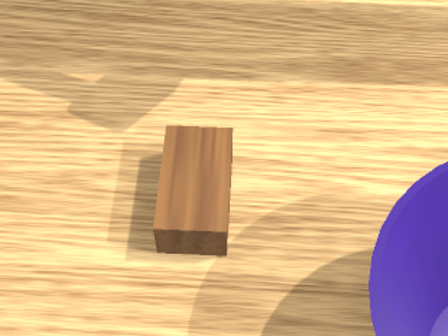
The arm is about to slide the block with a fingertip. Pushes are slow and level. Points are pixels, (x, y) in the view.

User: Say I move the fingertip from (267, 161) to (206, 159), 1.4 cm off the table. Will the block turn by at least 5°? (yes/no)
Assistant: yes
